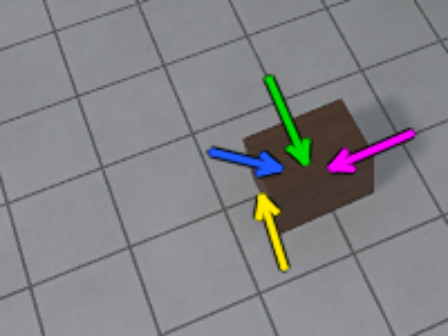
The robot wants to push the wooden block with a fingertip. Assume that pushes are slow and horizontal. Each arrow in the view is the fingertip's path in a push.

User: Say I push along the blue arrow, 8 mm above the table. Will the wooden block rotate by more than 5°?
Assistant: Yes
